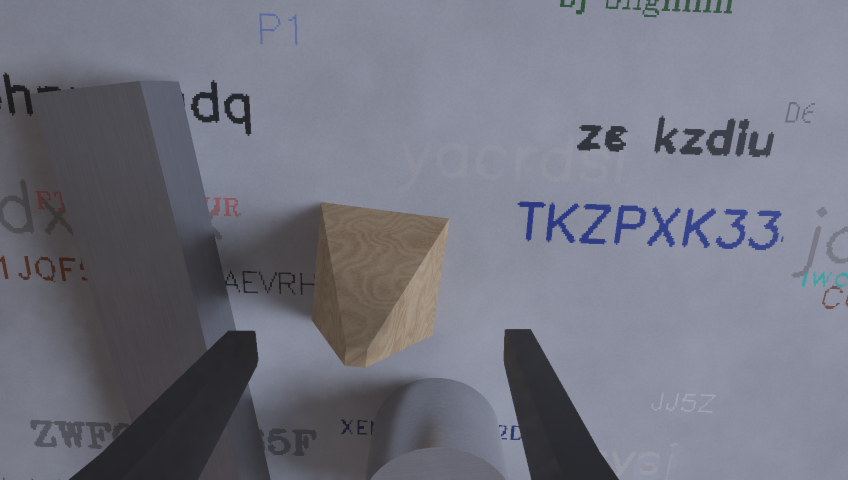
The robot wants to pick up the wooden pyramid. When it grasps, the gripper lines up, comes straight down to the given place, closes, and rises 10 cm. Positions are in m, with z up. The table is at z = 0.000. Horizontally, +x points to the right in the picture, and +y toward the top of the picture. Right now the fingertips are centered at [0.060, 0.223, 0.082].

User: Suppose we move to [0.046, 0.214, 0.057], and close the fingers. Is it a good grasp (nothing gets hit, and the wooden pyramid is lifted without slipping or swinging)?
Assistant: Yes

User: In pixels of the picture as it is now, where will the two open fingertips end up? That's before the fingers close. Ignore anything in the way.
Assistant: [237, 331] and [446, 330]
